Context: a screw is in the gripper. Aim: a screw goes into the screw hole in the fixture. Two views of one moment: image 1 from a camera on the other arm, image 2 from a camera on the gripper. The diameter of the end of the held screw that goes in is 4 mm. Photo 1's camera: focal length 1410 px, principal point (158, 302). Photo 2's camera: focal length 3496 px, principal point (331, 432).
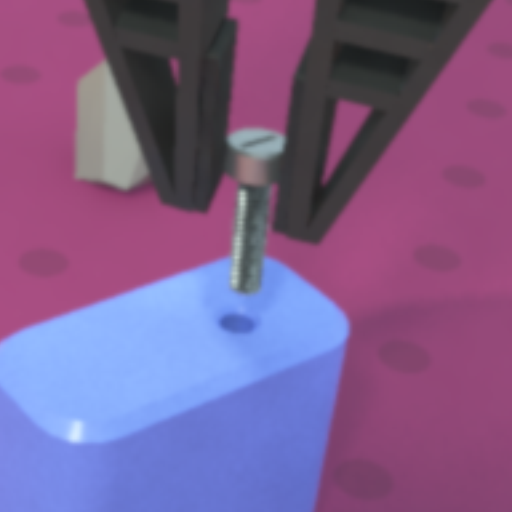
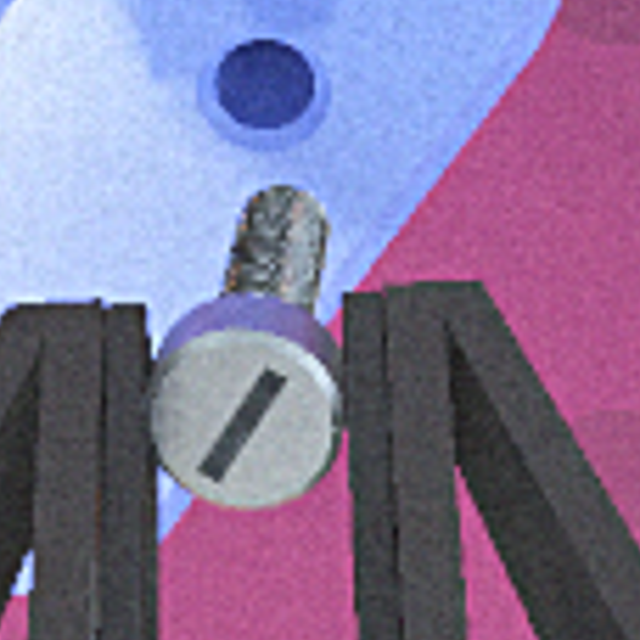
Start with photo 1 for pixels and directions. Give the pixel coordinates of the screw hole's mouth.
(237, 319)
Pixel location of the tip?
(244, 287)
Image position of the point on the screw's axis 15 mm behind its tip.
(255, 171)
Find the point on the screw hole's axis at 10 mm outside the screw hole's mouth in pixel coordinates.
(246, 251)
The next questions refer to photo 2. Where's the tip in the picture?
(284, 225)
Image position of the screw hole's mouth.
(264, 92)
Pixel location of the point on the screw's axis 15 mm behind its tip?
(251, 381)
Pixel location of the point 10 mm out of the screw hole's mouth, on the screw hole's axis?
(256, 200)
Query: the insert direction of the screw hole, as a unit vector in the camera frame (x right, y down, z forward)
[0.02, -0.53, 0.85]
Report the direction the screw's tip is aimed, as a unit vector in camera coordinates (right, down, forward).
[0.07, -0.45, 0.89]
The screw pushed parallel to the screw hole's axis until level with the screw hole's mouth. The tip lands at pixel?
(288, 151)
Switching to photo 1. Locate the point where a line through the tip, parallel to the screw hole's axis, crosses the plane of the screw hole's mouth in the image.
(238, 334)
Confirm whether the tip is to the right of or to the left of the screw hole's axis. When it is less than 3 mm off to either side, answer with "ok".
ok
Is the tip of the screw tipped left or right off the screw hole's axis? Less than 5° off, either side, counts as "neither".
neither
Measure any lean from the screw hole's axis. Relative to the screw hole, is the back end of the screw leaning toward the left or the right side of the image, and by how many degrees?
Toward the left side, 2 degrees
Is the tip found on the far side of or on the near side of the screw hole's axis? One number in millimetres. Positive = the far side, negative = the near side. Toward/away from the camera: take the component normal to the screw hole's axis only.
-3.0
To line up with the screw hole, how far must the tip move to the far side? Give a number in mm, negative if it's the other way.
3.0
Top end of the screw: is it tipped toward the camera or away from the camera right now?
away
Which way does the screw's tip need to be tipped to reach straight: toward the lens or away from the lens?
Away from the lens, by 5°.
